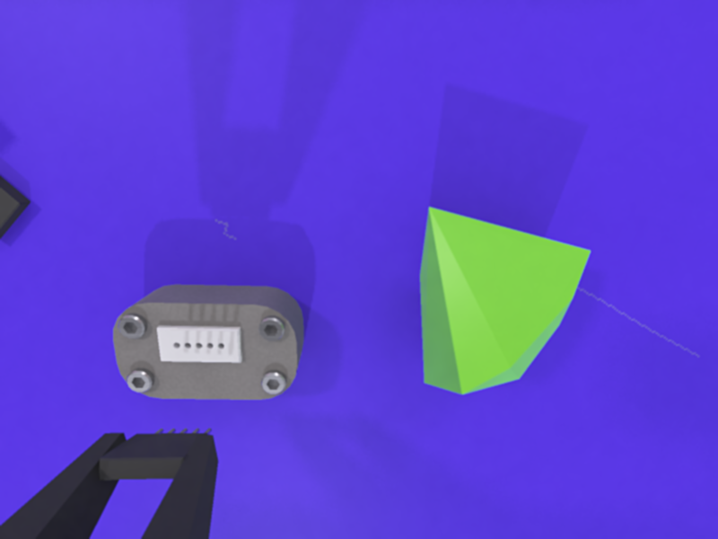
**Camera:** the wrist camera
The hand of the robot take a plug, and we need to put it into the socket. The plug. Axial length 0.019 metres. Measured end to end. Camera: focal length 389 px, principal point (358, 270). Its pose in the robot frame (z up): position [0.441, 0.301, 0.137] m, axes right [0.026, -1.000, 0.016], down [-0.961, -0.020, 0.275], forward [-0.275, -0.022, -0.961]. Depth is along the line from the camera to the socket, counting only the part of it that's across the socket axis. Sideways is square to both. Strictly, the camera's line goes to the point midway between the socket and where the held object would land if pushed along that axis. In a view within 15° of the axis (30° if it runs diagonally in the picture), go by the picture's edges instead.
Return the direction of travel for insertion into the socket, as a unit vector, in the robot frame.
[0.00, 0.00, -1.00]

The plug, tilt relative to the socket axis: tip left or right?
Right

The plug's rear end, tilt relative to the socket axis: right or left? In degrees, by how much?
Left, 10°

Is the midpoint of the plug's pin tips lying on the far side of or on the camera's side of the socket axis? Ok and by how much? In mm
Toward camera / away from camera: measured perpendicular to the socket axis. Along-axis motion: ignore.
Far side, 12.3 mm

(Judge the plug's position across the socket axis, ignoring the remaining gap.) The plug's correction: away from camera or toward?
Toward the camera.

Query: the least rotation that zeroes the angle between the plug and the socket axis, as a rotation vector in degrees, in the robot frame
[-2, -20, 0]

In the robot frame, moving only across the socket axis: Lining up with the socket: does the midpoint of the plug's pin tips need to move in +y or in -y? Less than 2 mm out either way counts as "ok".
ok

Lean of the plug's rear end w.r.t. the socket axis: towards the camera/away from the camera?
Towards

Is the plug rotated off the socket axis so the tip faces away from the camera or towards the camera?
Away

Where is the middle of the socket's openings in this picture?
(198, 346)

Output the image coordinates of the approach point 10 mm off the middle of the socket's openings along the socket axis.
(180, 368)

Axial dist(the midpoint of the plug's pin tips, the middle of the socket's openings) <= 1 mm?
No

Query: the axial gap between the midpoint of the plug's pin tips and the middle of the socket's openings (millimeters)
10.3 mm

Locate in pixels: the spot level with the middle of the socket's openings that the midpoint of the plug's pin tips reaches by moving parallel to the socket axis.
(203, 401)
